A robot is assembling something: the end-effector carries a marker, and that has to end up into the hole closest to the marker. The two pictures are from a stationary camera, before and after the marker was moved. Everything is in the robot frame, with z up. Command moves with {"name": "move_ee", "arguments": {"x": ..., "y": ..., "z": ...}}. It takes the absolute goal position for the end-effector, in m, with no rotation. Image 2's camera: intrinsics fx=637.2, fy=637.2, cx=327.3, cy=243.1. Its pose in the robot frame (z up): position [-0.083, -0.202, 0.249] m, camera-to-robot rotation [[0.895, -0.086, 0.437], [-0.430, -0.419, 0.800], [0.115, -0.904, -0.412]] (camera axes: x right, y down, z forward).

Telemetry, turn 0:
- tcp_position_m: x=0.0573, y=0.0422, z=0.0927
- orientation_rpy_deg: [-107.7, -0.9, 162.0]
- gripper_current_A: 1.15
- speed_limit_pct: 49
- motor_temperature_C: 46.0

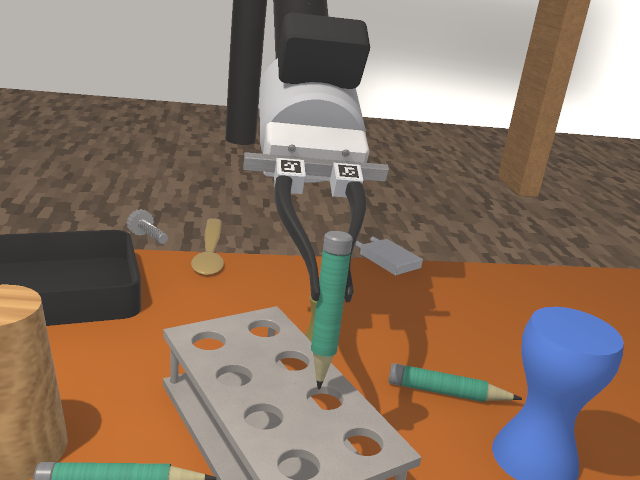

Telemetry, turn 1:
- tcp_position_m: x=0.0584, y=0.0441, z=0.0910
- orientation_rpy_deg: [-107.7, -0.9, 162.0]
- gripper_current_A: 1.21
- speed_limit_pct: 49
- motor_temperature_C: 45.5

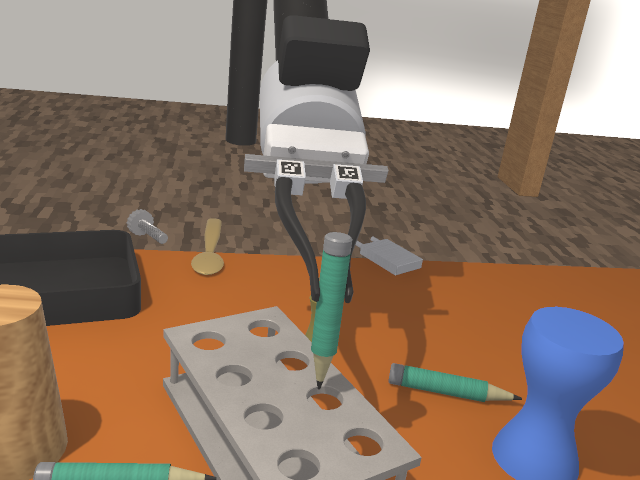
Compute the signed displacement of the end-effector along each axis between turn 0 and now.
x=0.0011, y=0.0019, z=-0.0017
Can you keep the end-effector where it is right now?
{"name": "move_ee", "arguments": {"x": 0.0584, "y": 0.0441, "z": 0.0910}}
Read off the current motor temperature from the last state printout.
45.5 C
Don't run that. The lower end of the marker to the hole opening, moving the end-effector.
{"name": "move_ee", "arguments": {"x": 0.0601, "y": 0.0389, "z": 0.0890}}
